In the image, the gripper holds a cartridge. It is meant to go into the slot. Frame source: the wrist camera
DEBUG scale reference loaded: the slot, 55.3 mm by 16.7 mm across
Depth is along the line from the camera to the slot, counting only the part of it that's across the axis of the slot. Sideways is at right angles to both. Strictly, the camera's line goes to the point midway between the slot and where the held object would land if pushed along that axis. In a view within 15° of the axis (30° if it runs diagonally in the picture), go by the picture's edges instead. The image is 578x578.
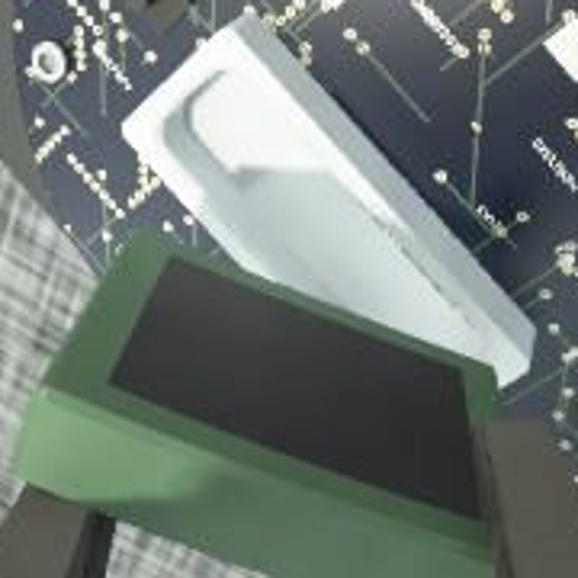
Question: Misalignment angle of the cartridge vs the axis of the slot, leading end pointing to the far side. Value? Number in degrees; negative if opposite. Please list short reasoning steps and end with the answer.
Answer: Leading end at [303, 333]
30 mm back along its center line: [281, 468]
If it were straight, that would be at [219, 477]
The difference has a component of 33.6 px to the near side
At about 6.84 px/mm, that's 33.6 / 6.84 = 4.9 mm
Its back end leans asin(4.9 / 30) = 9° that way, so its leading end points to the far side
Final answer: 9
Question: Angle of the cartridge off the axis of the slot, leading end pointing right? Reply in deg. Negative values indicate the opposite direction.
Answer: -9
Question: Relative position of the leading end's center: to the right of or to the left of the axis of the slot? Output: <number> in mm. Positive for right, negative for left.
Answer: 3.5
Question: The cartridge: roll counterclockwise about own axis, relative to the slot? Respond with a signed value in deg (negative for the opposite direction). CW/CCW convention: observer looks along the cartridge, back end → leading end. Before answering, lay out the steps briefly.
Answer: Across its leading end, its midline runs from [127, 261] to [474, 398]
Matched to the slot, that would run from [168, 201] to [427, 450]
So it's rolled about 24° counterclockwise
Final answer: 24
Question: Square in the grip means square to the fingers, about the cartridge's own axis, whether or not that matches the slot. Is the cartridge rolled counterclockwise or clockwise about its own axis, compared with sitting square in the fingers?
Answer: clockwise
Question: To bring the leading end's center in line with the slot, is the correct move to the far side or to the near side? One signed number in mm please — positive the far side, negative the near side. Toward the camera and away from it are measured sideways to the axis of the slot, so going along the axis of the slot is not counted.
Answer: -5.1
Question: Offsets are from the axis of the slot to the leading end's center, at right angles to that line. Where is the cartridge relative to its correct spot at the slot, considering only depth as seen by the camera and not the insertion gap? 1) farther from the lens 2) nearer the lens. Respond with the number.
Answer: 1
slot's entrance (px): [323, 249]
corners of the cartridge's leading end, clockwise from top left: [139, 229], [490, 368], [458, 426], [115, 293]
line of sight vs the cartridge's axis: 28°
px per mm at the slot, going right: 7.4
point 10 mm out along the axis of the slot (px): [301, 284]
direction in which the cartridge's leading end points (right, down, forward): [0.02, -0.25, 0.97]
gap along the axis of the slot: 12.0 mm
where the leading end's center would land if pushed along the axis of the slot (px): [328, 289]
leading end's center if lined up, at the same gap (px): [296, 291]
